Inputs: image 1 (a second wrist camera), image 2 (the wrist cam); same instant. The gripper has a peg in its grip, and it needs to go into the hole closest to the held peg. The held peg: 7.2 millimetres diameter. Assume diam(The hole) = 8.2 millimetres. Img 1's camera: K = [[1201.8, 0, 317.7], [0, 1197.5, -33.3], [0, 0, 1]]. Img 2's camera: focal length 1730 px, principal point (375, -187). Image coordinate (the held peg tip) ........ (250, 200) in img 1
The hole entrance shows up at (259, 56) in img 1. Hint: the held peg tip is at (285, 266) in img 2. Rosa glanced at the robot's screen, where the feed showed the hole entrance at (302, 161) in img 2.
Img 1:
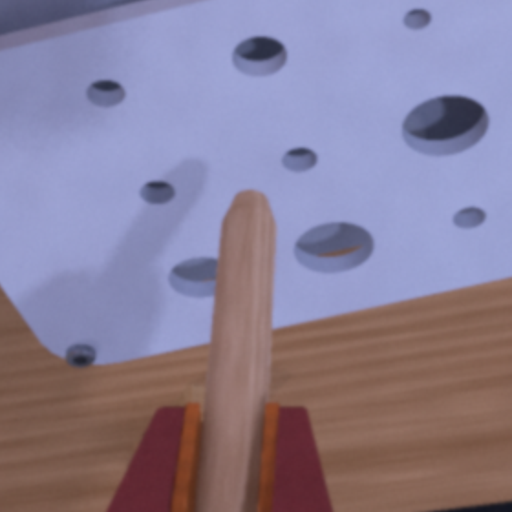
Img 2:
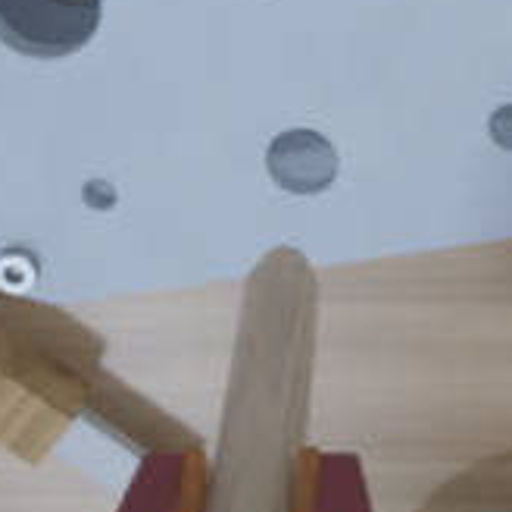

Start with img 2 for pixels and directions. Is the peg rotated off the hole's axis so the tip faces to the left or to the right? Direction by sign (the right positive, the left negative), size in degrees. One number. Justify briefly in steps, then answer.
Tip at (285, 266)
30 mm back along its center line: (257, 471)
If it were straight, that would be at (220, 471)
The difference has a component of 34.9 px to the right
At about 12.71 px/mm, that's 34.9 / 12.71 = 2.7 mm
Its tail end leans asin(2.7 / 30) = 5° that way, so its tip points to the left
Final answer: -5
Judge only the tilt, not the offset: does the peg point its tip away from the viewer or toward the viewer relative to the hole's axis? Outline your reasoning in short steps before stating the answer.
Tip at (285, 266)
30 mm back along its center line: (257, 471)
If it were straight, that would be at (220, 471)
The difference has a component of 10.9 px toward the viewer
At about 10.61 px/mm, that's 10.9 / 10.61 = 1.0 mm
Its tail end leans asin(1.0 / 30) = 2° that way, so its tip points away from the viewer
Final answer: away
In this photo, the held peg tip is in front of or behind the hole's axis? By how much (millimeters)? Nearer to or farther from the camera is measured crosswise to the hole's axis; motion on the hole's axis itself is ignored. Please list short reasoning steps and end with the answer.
Img 2: tip at (285, 266), hole at (302, 161)
Img 1: tip at (250, 200), hole at (259, 56)
Let g be the gap along the axis, d the offset away from img 2's camera, and s the offset to the right in img 2
s ≈ 1.6 mm
In img 2 it looks 9.8 mm out along the axis: 0.49 g + 0.87 d - 0.01 s = 9.8
In img 1 it looks 18.9 mm out along the axis: 0.69 g - 0.69 d - 0.22 s = 18.9
Solving: g = 25.1 mm, d = -2.8 mm
Final answer: in front, 2.8 mm
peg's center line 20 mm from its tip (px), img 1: (241, 332)
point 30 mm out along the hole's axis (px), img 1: (270, 217)
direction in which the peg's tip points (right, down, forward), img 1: [0.01, -0.64, 0.77]
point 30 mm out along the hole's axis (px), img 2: (250, 316)
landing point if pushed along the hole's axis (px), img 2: (323, 143)
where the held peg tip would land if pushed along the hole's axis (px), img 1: (243, 69)
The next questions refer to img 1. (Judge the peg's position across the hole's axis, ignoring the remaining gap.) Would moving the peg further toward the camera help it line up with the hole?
Yes
